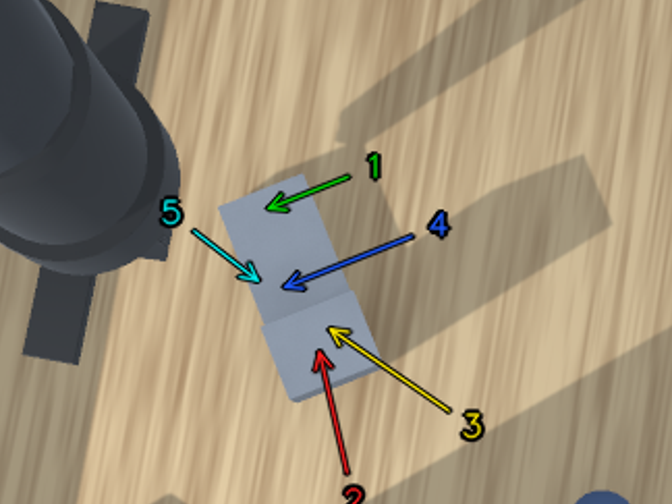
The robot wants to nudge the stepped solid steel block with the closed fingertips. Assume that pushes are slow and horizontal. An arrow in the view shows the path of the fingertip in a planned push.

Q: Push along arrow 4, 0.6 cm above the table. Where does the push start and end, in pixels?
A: From [411, 236] to [285, 286]

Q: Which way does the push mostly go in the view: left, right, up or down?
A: left

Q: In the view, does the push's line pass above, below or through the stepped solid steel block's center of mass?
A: Above it

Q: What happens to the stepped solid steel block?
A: It slides, and turns counterclockwise by about 40° (seen from above).
